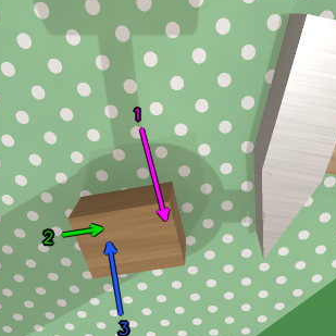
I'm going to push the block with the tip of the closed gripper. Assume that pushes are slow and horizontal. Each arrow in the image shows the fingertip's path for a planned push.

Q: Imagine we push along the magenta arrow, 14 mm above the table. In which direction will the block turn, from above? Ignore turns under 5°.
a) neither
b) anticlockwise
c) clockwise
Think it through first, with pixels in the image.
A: The push goes from [141, 129] to [165, 218].
In the image, it goes mostly down.
The center of mass is at [132, 230].
The push's line passes right of the center of mass.
Pushing down, right of the center of mass, turns it clockwise.
Answer: c
